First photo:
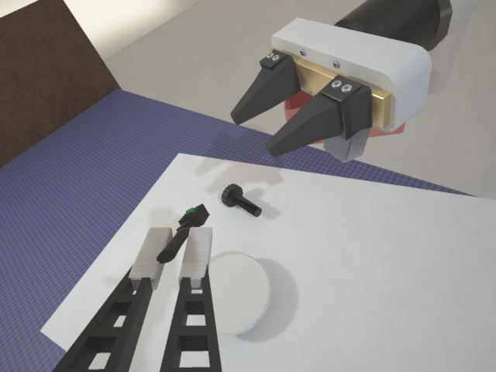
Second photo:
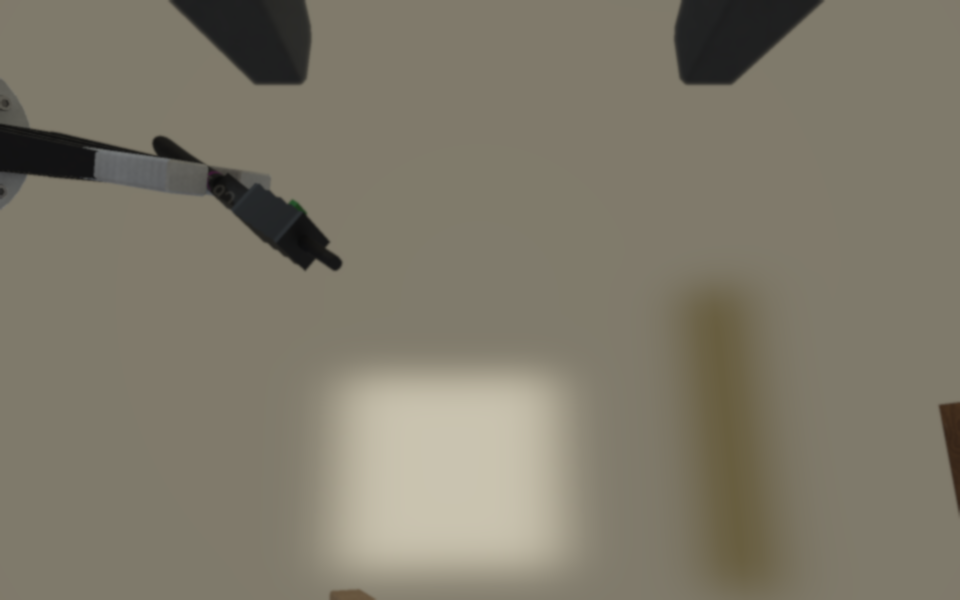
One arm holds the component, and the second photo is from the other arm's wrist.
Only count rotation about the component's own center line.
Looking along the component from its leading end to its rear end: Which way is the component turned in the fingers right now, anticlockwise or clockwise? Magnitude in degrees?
30° clockwise

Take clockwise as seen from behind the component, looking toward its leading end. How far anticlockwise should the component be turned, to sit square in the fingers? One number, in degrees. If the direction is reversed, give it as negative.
-30

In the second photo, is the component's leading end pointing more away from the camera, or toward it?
toward
